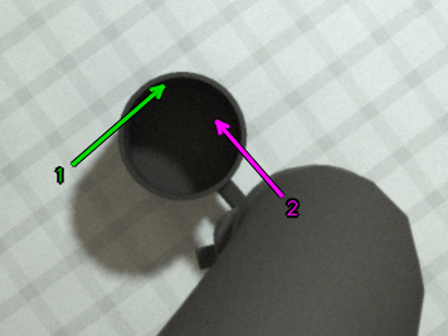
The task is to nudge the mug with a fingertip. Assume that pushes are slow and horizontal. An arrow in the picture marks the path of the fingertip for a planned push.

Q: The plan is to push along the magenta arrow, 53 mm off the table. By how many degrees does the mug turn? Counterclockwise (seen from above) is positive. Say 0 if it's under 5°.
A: 22
